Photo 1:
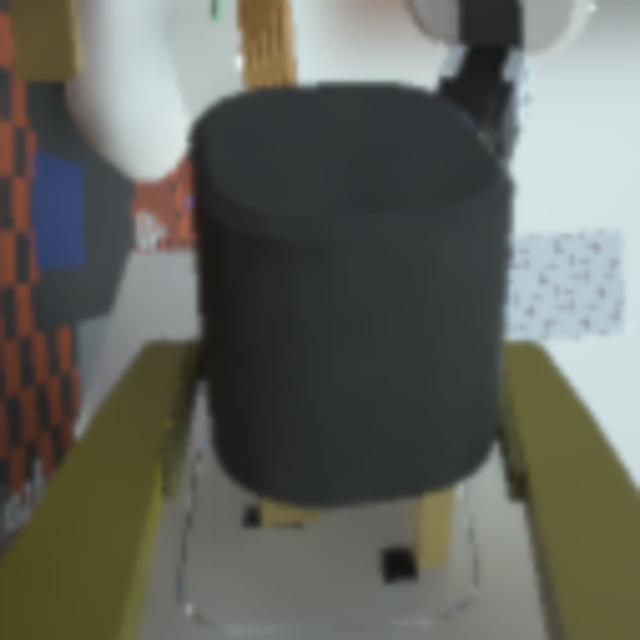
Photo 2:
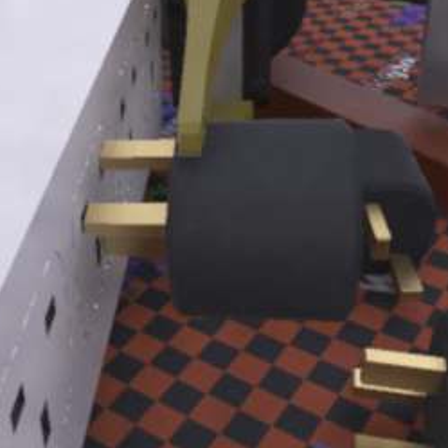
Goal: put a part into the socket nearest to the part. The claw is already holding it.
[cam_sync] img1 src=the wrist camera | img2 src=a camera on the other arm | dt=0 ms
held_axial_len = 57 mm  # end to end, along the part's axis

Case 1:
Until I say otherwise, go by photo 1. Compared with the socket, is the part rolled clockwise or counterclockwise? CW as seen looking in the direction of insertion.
Counterclockwise

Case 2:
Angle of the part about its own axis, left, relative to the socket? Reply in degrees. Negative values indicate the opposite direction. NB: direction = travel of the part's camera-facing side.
-10

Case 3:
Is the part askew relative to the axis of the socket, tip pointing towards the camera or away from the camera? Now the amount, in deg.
0 degrees

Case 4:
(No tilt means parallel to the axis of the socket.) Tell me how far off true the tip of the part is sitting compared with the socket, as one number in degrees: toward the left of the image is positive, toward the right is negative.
3°

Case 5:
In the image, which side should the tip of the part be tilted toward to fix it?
Right
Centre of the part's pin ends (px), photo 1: (342, 511)
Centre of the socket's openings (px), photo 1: (327, 514)
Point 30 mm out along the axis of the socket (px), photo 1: (315, 338)
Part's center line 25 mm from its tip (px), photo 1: (342, 366)
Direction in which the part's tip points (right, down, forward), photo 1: [0.00, 0.95, 0.30]
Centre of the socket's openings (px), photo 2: (96, 224)
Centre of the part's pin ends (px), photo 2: (99, 216)
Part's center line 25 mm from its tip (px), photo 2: (206, 217)
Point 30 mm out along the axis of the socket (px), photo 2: (224, 231)
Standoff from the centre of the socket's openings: 1 mm
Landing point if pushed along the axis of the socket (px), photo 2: (96, 215)
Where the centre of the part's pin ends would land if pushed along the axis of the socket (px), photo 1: (342, 516)
